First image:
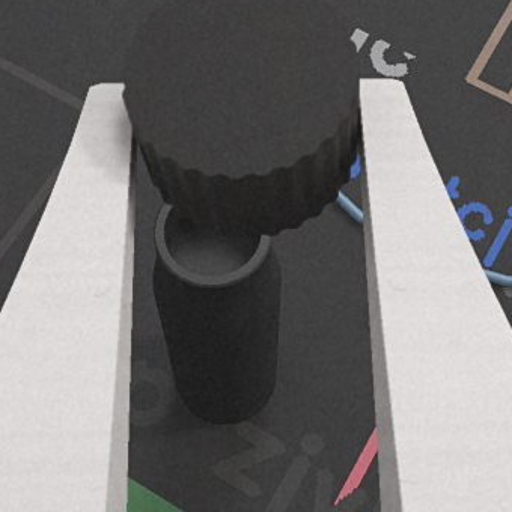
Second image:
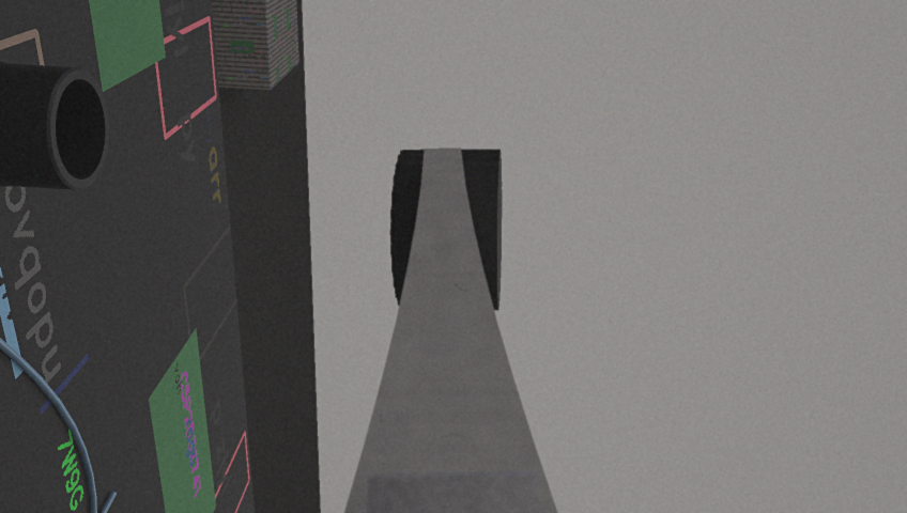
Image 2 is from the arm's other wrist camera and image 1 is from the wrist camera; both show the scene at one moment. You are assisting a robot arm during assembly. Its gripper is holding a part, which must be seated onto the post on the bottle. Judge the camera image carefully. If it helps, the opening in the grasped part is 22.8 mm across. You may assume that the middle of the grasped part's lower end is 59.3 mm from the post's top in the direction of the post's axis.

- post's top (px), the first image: x=212, y=230
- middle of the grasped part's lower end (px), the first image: x=251, y=139
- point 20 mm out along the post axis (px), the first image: x=208, y=183
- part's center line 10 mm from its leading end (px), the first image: x=244, y=101
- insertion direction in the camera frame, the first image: [0.00, 0.45, 0.89]
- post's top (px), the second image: x=81, y=129
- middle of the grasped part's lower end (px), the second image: x=403, y=229
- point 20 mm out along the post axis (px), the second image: x=191, y=136
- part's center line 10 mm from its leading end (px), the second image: x=459, y=229
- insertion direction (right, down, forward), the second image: [-1.00, -0.06, 0.03]
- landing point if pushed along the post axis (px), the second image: x=75, y=208
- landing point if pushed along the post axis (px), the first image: x=253, y=293
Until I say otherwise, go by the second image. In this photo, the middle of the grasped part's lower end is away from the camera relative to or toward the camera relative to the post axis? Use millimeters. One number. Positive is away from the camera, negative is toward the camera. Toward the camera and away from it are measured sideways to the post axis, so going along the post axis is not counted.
-1.7
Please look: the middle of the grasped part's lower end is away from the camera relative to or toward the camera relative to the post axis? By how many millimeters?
toward, 1.7 mm
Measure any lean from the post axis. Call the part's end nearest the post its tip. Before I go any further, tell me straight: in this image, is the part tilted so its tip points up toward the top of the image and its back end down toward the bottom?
No
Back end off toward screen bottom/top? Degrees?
Toward screen top, 3°
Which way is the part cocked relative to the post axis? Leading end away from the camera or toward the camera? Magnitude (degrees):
away, 3°
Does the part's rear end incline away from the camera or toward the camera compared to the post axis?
toward
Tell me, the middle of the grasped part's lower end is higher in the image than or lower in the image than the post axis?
lower
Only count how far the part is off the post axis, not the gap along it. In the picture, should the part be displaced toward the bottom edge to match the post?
No
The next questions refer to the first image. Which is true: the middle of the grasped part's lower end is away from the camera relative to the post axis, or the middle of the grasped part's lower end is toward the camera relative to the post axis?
toward
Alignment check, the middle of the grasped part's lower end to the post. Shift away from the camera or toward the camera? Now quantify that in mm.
away, 12.6 mm
